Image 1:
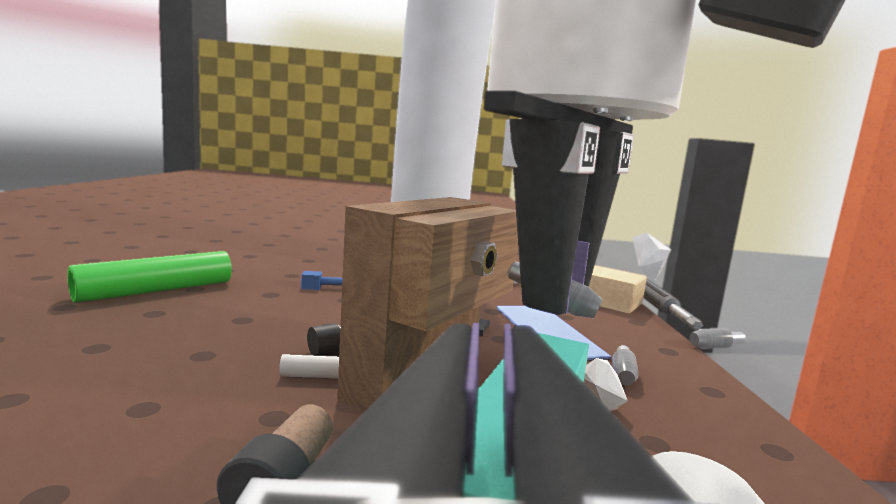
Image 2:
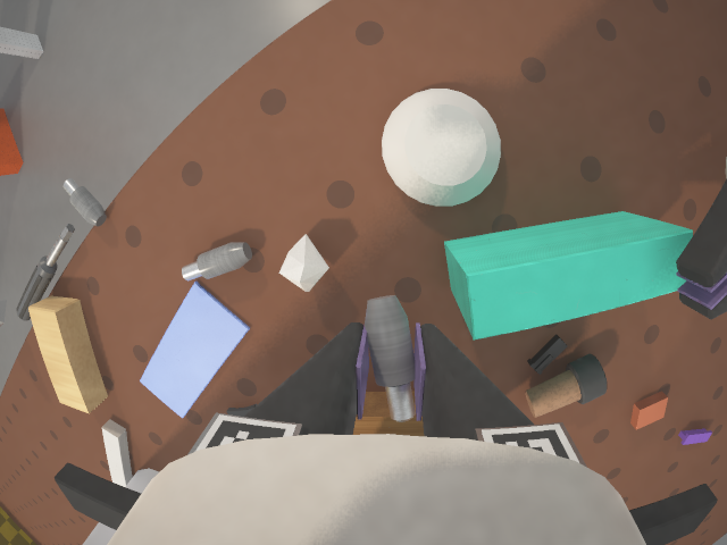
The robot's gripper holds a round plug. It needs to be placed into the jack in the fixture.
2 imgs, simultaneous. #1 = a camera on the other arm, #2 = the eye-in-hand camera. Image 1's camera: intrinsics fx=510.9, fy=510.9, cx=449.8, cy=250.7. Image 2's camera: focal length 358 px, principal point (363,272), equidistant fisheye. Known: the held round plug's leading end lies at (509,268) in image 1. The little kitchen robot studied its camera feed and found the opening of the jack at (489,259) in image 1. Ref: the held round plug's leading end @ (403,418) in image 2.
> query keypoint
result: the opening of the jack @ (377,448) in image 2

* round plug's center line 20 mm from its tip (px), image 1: (552,288)
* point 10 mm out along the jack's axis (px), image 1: (509,263)
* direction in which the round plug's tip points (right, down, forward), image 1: [-0.87, -0.40, 0.28]
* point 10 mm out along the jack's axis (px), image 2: (376,428)
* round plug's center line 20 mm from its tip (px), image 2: (393,361)
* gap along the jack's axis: 14.4 mm
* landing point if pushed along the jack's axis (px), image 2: (403,449)
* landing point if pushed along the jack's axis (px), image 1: (480,262)
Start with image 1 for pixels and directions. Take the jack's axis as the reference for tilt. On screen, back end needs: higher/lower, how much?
Higher, 12.2°
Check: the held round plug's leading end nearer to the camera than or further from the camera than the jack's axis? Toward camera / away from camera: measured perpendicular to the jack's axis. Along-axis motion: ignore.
nearer
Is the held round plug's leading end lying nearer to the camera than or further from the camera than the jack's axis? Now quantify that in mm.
8.7 mm nearer
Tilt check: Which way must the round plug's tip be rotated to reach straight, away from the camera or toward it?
The tip must be rotated 13.2° away from the camera.
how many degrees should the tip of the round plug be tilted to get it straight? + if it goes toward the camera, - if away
-13.2°
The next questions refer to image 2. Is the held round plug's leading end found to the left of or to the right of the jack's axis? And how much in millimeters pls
9.0 mm right
